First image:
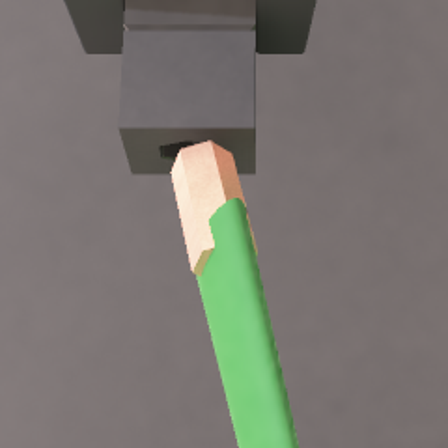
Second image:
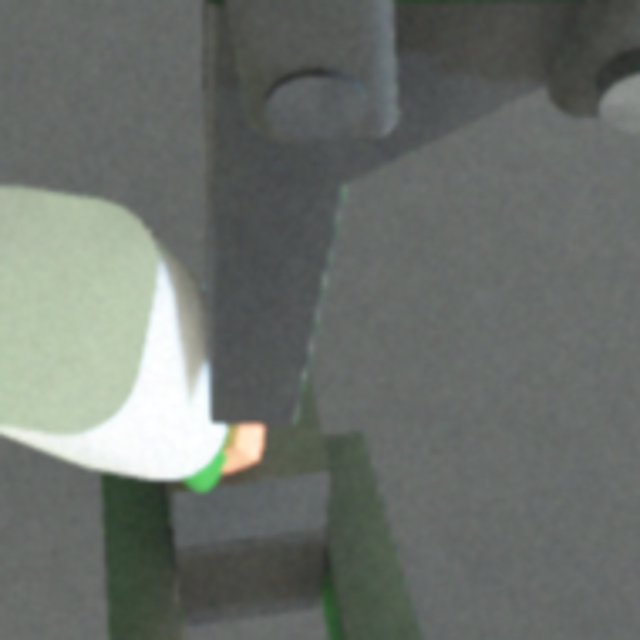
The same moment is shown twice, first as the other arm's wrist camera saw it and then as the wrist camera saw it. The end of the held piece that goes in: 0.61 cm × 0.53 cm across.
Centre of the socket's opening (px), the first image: (190, 152)
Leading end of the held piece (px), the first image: (201, 161)
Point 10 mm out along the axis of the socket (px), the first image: (187, 251)
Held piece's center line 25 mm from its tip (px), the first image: (255, 391)
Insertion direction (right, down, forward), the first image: [0.00, -0.90, 0.44]
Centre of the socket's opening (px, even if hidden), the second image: (238, 408)
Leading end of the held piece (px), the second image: (230, 436)
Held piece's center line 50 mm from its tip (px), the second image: (101, 351)
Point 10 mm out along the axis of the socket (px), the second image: (238, 345)
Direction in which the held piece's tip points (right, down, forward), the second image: [0.13, 0.17, 0.98]
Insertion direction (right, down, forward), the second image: [-0.02, 0.55, 0.84]
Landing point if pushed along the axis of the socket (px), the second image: (230, 449)
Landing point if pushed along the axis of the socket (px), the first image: (201, 139)
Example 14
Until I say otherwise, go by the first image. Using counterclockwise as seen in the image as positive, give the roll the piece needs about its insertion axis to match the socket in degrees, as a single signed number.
21.6
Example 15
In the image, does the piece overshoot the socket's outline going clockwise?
Yes.
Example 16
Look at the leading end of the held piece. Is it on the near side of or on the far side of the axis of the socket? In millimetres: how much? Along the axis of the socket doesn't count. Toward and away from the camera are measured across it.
Near side, 3.8 mm
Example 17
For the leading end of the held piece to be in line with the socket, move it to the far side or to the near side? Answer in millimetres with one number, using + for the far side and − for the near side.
+3.8
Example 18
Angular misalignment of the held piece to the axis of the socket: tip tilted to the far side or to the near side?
Far side
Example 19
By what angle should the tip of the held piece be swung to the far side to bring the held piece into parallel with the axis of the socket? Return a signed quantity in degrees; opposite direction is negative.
-22.3
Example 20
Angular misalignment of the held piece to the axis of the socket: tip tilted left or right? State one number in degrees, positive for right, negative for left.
-11.1
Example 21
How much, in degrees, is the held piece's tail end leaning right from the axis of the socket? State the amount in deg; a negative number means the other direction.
+11.1
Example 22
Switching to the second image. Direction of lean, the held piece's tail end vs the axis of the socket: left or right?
Left
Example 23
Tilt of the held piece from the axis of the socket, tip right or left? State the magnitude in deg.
Right, 8.7°
